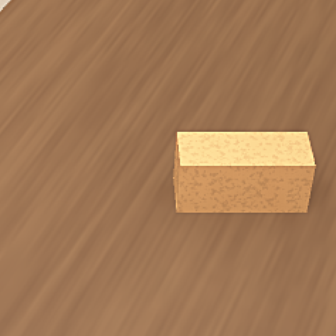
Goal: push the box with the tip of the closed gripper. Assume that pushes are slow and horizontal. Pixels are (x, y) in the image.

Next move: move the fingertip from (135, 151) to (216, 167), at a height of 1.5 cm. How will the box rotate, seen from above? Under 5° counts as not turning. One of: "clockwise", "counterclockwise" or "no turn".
no turn

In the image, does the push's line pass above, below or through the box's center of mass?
Through it

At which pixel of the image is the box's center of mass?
(241, 172)
